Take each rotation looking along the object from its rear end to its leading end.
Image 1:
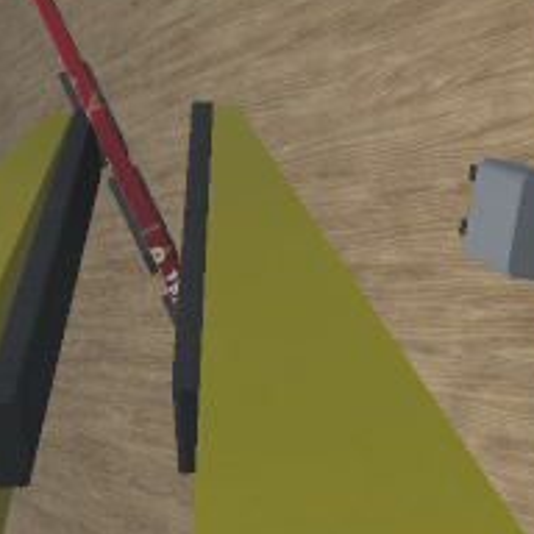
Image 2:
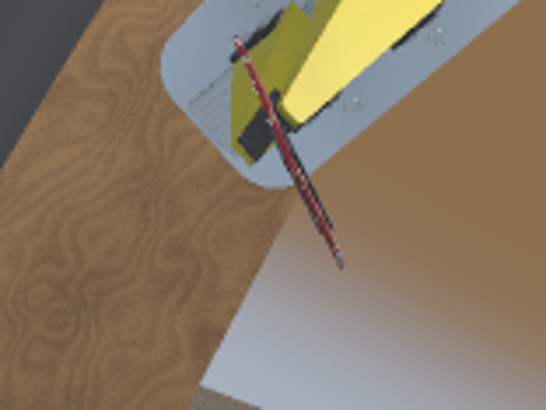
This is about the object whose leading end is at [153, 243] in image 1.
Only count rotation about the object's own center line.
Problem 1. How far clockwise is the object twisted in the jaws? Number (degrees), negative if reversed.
-25
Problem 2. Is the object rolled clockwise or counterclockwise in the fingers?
Counterclockwise
